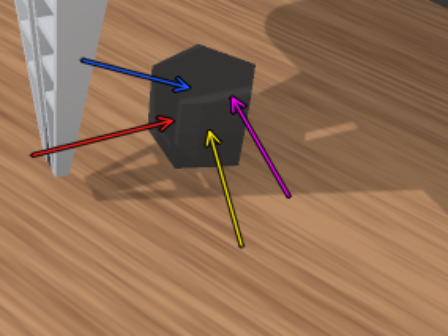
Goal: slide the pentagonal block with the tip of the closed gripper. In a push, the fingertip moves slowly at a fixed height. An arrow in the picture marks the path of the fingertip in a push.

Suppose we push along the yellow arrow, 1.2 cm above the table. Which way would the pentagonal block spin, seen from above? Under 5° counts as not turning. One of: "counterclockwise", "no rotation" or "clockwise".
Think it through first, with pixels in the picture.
The push goes from [241, 245] to [209, 131].
In the picture, it goes mostly up.
The center of mass is at [203, 107].
The push's line passes through the center of mass.
Pushing up, through the center of mass, slides it with almost no turn.
Answer: no rotation
